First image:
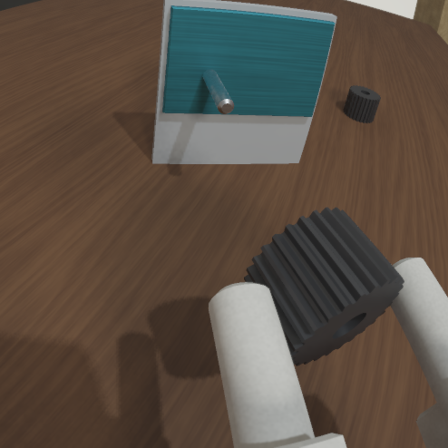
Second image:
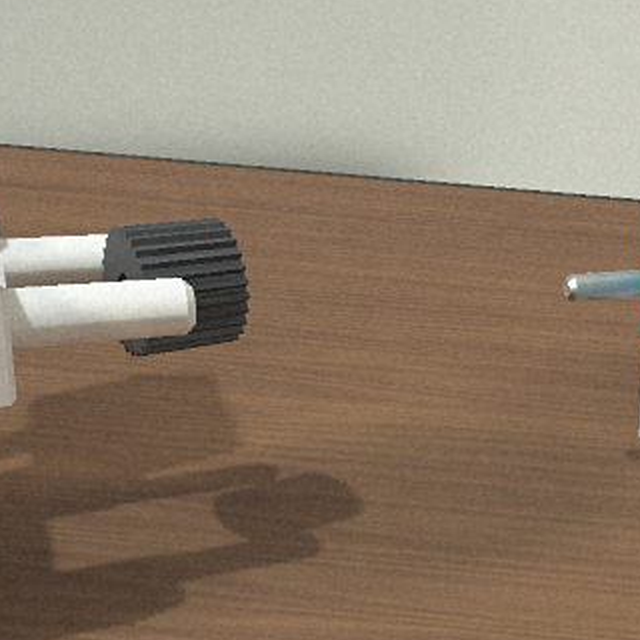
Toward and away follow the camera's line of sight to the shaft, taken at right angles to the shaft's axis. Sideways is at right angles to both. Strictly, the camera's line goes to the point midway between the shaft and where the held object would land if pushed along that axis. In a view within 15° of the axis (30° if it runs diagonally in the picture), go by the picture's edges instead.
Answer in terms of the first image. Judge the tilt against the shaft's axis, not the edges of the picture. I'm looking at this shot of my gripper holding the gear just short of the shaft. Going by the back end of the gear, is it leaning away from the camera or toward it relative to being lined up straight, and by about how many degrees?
Away from the camera, 7°
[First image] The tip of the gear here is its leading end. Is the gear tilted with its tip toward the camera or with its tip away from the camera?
It's tilted 7° with its tip toward the camera.
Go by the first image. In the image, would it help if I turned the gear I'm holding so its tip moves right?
Yes
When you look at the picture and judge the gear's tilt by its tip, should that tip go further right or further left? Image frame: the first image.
The tip should go further right.
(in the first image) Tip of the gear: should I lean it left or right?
Right.
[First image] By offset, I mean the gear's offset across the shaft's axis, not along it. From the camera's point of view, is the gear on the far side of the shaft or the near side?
The near side
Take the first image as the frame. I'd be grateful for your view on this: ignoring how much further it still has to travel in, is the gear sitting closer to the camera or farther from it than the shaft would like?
closer
